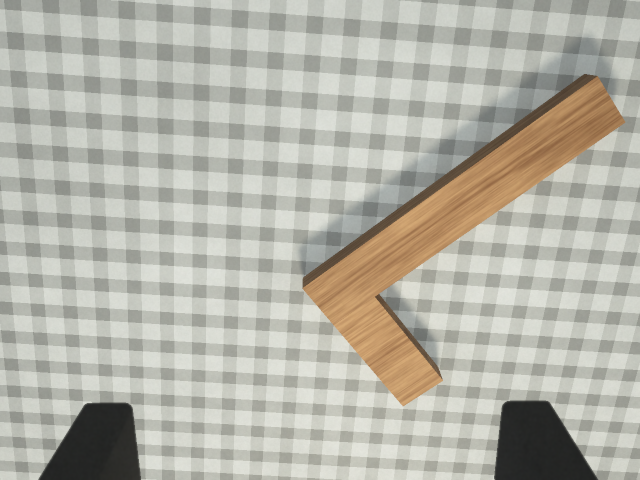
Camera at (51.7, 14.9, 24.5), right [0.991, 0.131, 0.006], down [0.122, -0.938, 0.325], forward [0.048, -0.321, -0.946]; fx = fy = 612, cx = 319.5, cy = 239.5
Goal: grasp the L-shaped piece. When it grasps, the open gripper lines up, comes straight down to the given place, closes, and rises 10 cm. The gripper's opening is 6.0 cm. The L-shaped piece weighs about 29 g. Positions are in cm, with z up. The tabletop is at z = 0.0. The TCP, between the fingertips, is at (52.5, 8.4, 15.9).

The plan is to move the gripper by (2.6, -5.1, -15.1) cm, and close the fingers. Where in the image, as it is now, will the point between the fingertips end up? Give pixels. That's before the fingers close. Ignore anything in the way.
(361, 321)

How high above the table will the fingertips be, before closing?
0.8 cm

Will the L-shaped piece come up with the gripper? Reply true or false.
true

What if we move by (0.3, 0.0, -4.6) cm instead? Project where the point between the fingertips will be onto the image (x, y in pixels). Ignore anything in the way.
(330, 321)

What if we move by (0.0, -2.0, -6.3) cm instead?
(307, 357)

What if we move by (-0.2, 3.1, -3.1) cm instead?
(327, 210)
